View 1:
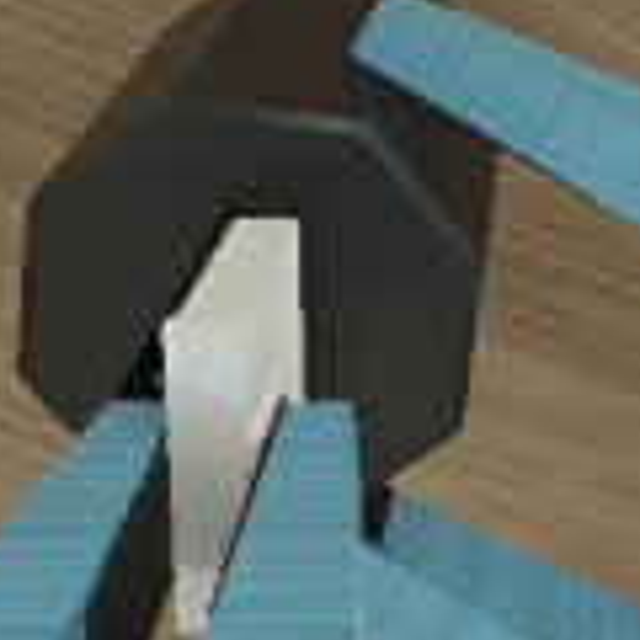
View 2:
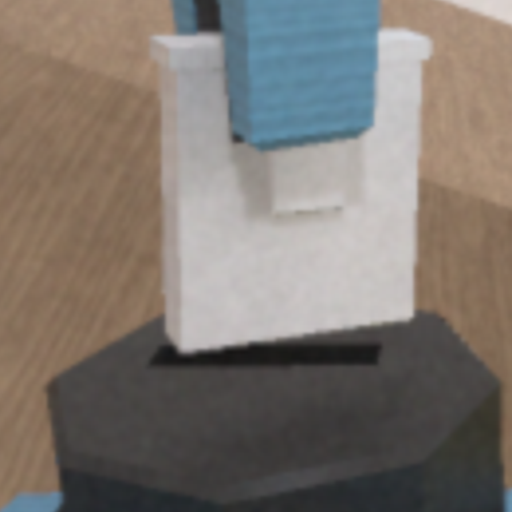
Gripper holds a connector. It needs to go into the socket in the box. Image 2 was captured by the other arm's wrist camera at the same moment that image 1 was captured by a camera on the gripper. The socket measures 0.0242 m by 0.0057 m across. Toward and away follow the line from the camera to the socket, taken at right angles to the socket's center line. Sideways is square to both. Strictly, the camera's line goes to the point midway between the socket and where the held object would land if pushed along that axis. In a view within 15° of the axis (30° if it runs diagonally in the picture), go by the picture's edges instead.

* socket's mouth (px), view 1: (197, 314)
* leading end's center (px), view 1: (271, 340)
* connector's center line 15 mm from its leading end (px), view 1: (242, 407)
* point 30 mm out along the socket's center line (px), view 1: (120, 477)
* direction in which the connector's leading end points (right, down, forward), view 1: [-0.03, -0.22, 0.98]
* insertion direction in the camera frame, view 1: [-0.03, -0.29, 0.96]
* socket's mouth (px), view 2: (266, 354)
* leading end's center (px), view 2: (292, 327)
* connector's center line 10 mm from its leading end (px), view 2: (293, 232)
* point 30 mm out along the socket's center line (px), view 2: (244, 77)
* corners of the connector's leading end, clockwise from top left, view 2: (165, 334), (390, 303), (412, 320), (181, 355)
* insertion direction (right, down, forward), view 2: [0.00, 0.94, 0.33]
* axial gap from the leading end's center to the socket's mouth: 6.1 mm
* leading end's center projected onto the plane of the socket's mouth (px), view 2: (296, 383)
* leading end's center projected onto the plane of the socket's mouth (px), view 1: (282, 312)
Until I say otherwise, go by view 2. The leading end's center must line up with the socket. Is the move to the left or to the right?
left
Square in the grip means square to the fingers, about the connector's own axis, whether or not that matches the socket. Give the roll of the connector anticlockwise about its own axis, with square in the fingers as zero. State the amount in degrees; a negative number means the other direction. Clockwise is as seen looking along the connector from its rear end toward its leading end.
0
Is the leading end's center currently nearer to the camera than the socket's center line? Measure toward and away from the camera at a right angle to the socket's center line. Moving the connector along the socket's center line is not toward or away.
yes
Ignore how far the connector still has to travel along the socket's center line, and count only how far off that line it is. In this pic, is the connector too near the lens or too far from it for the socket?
Too near
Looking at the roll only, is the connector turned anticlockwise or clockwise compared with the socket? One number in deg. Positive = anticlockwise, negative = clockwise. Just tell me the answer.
30
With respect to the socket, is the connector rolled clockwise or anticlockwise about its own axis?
anticlockwise
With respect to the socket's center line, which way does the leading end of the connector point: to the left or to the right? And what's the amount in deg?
4° left
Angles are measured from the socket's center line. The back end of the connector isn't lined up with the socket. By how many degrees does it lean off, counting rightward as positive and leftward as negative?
+4°
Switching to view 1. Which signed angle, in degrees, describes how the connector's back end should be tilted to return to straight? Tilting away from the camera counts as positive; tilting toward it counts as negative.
+4°
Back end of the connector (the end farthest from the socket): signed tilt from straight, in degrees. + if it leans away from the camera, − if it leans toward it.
-4°
